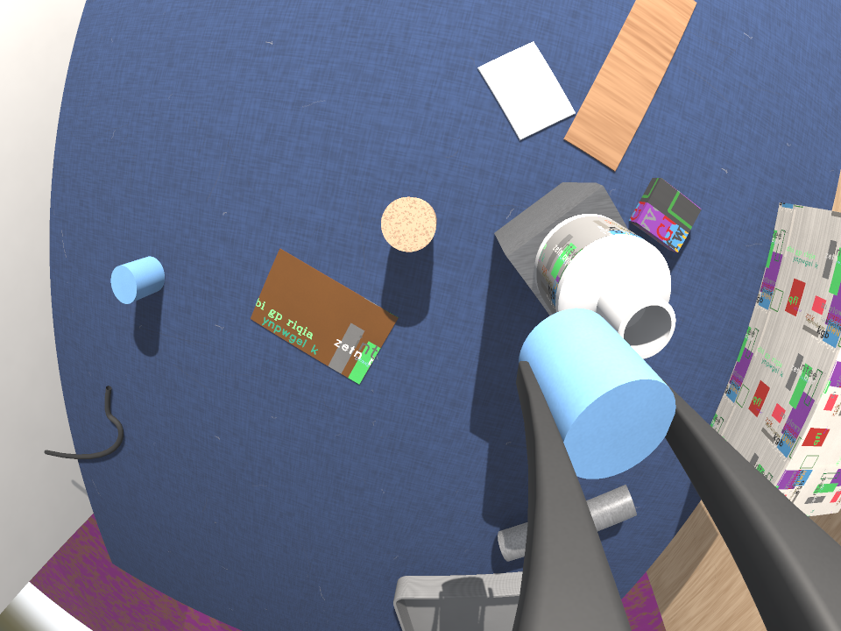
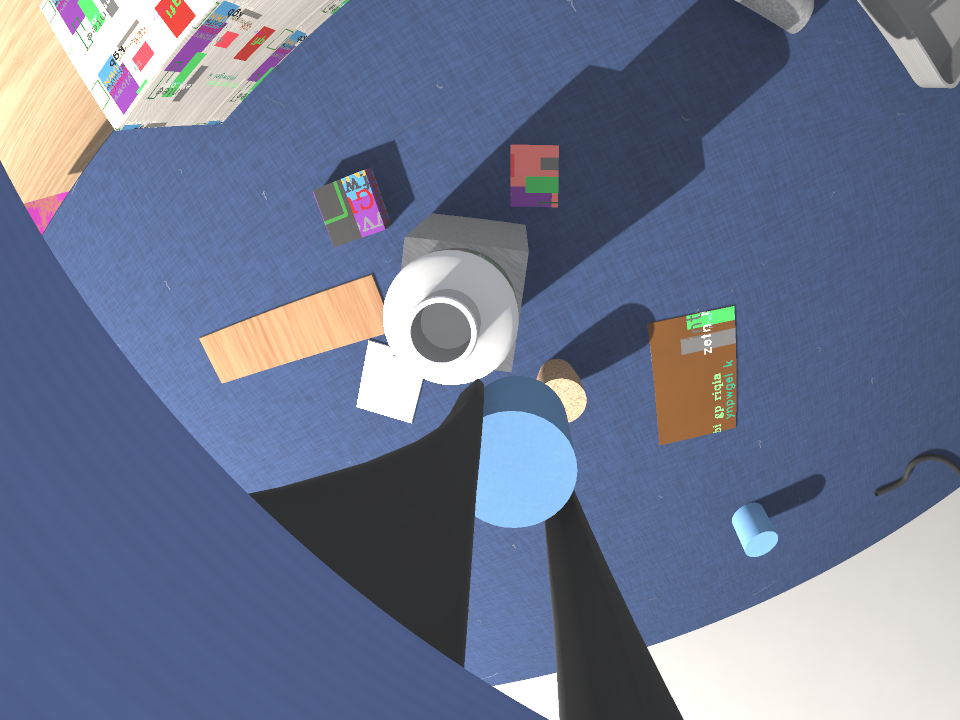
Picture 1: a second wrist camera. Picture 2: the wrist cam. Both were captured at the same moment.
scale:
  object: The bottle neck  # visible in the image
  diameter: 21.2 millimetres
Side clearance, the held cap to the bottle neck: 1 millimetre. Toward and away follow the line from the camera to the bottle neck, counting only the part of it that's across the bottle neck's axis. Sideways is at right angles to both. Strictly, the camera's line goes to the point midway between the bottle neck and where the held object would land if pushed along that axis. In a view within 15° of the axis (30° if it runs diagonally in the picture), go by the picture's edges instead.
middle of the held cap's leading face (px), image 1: x=566, y=354
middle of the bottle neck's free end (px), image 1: x=648, y=330
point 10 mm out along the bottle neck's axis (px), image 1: x=663, y=347
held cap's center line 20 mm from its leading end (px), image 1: x=598, y=400
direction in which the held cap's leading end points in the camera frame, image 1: [-0.09, -0.44, 0.89]
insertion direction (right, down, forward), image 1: [-0.01, -0.45, 0.89]
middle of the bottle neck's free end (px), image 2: x=440, y=333
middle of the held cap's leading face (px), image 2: x=517, y=424
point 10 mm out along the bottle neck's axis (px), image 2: x=435, y=340
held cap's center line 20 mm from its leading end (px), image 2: x=514, y=451
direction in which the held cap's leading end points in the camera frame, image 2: [0.11, -0.19, 0.98]
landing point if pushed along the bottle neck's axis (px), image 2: x=516, y=409
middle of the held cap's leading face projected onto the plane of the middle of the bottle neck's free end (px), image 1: x=554, y=333
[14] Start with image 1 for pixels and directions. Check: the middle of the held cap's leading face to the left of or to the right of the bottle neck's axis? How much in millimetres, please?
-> left, 22.7 mm
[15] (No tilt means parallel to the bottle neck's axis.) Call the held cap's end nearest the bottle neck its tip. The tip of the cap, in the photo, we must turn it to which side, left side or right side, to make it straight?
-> right
